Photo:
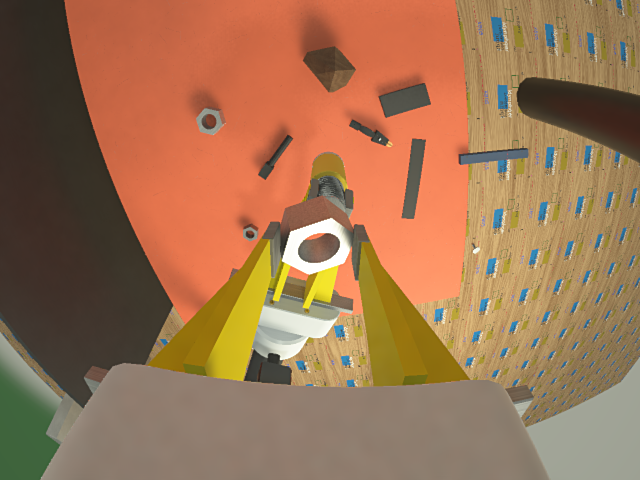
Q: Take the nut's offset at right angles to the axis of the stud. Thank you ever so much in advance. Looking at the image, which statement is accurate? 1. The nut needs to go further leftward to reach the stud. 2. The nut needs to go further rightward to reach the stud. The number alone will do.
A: 2
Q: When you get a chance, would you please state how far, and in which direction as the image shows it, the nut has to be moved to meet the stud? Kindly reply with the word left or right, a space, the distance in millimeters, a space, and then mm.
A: right 10 mm
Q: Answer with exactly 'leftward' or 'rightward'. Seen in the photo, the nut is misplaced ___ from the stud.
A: leftward
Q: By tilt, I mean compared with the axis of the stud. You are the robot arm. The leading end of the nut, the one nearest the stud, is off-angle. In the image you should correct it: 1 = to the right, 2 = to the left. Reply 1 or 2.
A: 1
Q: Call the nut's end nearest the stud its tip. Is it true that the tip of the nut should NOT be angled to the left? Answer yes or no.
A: yes
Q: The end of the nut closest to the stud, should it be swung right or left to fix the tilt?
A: It should be swung right.
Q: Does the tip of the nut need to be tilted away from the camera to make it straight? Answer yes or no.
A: yes
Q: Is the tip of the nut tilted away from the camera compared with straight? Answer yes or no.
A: no
